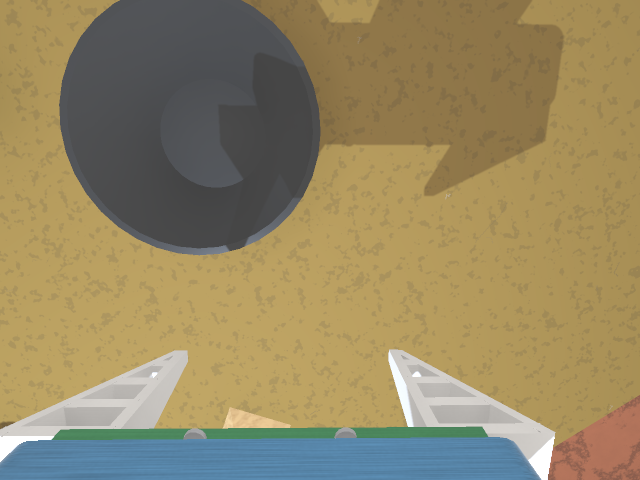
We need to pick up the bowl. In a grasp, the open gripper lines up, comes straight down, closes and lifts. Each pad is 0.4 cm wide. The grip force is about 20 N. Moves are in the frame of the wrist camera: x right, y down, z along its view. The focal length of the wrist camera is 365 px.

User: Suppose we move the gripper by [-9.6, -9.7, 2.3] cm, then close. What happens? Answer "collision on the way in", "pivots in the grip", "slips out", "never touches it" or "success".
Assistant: never touches it

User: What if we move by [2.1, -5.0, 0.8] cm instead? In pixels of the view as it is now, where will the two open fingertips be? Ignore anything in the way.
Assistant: [247, 222] and [437, 223]

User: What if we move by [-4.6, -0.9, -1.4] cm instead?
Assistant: [36, 341] and [261, 341]

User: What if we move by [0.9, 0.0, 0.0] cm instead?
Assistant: [212, 355] and [412, 354]

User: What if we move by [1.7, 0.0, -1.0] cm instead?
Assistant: [226, 364] and [443, 364]

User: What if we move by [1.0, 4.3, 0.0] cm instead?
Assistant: [213, 470] and [414, 469]

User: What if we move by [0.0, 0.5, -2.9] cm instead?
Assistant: [151, 403] and [407, 402]

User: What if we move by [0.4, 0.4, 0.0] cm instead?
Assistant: [199, 366] and [400, 366]

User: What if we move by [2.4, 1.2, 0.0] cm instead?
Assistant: [250, 388] and [451, 387]
